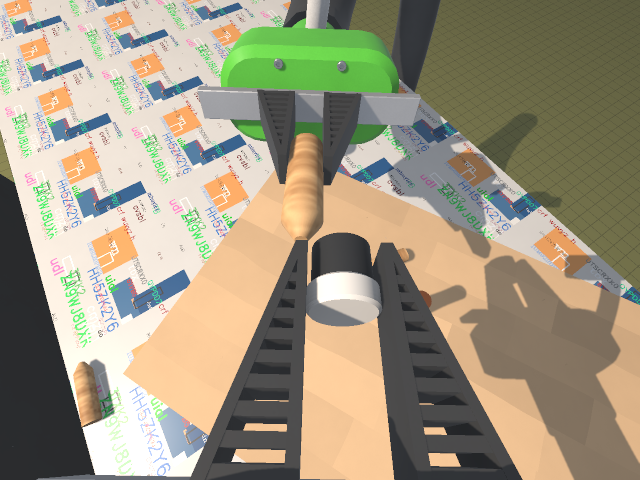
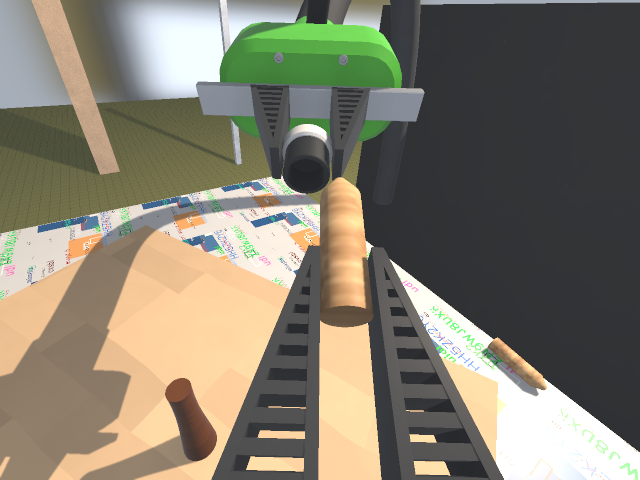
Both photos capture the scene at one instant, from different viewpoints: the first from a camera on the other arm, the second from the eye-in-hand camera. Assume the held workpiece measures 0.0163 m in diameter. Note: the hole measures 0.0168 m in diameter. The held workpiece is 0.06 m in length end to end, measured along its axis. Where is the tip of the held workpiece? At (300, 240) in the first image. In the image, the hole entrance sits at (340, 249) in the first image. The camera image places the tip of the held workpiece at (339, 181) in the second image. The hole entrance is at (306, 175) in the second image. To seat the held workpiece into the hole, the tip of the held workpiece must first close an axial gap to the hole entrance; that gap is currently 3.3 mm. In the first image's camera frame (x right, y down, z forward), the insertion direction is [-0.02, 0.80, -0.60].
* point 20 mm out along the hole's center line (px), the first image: (338, 207)
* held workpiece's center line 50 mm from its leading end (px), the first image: (306, 159)
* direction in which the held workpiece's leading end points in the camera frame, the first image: [-0.02, 0.75, -0.66]
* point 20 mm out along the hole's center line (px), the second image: (304, 207)
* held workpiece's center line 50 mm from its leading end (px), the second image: (344, 287)
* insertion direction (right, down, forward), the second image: [0.02, -0.74, 0.67]
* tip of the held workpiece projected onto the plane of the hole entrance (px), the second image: (339, 176)
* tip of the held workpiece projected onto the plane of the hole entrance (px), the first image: (300, 248)
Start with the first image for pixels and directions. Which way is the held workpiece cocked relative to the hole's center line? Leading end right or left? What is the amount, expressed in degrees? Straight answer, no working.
0 deg
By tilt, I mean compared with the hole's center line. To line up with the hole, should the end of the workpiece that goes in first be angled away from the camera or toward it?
away
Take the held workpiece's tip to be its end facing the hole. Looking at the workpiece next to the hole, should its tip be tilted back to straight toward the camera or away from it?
Its tip should be tilted back away from the camera.
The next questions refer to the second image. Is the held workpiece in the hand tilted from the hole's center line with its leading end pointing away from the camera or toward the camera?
toward
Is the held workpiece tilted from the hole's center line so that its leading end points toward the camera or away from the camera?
toward
